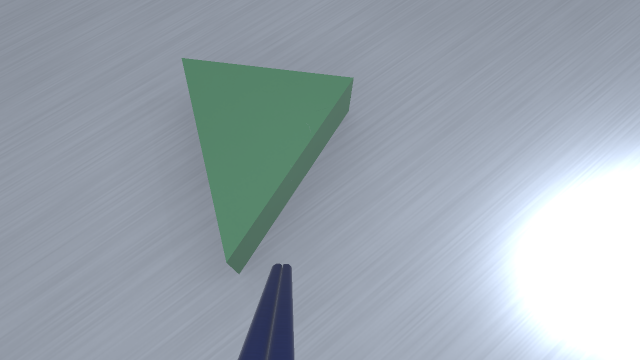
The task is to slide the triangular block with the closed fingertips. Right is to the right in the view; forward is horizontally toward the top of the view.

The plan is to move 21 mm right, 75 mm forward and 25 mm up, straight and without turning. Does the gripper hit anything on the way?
No.

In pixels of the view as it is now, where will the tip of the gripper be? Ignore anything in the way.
[350, 21]
